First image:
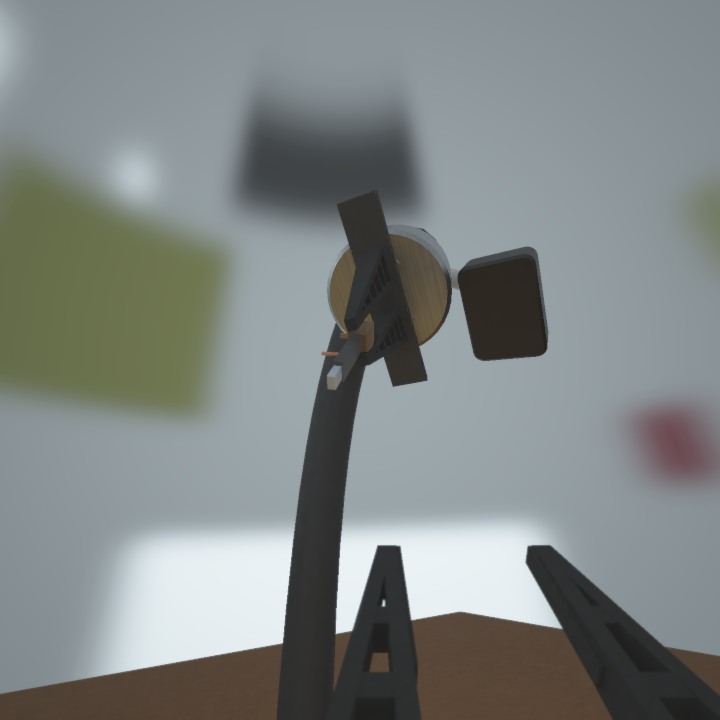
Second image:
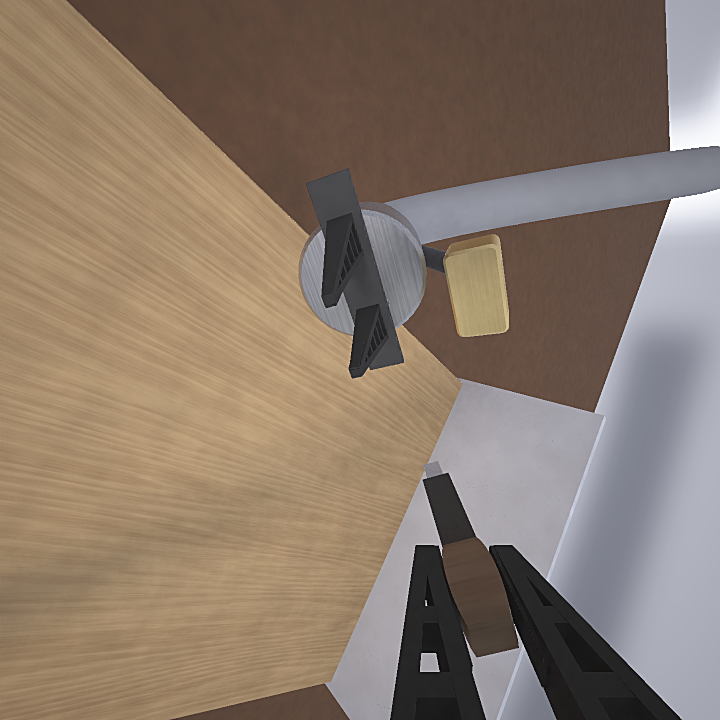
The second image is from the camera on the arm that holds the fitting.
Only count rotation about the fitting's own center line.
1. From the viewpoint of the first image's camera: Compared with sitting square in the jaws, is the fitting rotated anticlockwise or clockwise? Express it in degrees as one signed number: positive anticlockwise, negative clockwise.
-17
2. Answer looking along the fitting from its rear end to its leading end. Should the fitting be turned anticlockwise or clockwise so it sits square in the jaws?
clockwise
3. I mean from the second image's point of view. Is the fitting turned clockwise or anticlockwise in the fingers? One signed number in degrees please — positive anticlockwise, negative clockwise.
17
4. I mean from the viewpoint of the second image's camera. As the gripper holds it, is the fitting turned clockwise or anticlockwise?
anticlockwise
